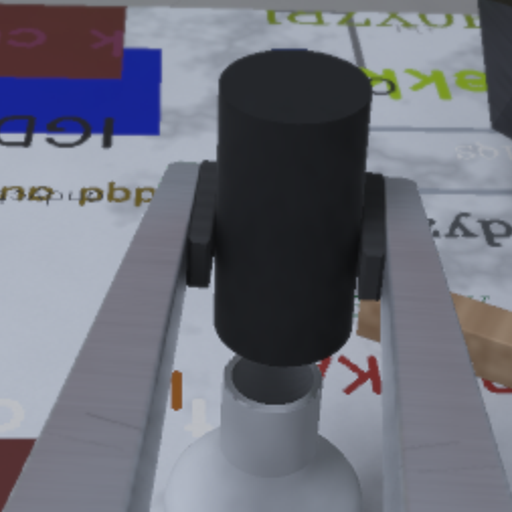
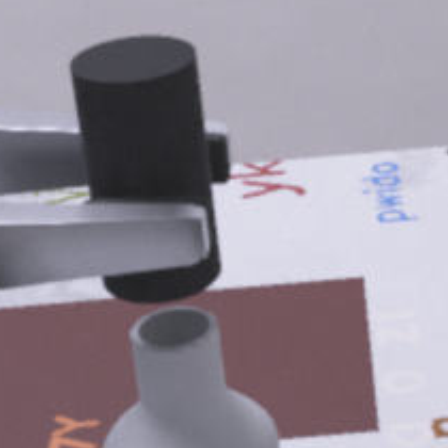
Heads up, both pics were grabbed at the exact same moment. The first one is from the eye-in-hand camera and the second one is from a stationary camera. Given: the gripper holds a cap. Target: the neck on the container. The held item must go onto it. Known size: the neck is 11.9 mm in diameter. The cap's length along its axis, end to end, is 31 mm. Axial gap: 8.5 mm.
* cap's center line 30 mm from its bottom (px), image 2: (134, 66)
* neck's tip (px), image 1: (272, 376)
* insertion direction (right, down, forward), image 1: [-0.06, 0.87, 0.49]
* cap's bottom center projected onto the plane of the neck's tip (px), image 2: (170, 330)
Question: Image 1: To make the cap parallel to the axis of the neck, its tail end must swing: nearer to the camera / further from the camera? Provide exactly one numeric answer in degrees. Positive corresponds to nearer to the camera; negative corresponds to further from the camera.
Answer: 0
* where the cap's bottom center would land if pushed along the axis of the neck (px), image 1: (278, 379)
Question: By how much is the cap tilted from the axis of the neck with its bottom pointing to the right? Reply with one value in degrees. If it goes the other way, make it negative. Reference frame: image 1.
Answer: +1
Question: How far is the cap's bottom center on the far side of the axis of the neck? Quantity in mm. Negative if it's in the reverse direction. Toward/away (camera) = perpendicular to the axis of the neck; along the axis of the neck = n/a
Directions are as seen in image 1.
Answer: 0
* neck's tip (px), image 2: (173, 327)
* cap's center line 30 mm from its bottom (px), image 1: (295, 94)
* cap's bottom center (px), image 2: (162, 275)
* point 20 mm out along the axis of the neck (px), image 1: (282, 237)
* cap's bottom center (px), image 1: (283, 322)
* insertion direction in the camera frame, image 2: [0.07, 0.89, 0.44]
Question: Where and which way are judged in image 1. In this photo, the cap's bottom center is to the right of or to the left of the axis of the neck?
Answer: right
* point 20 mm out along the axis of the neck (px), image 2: (155, 196)
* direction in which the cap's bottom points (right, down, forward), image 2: [0.07, 0.90, 0.43]
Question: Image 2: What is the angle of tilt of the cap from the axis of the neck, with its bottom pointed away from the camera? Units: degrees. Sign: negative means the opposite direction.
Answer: -1
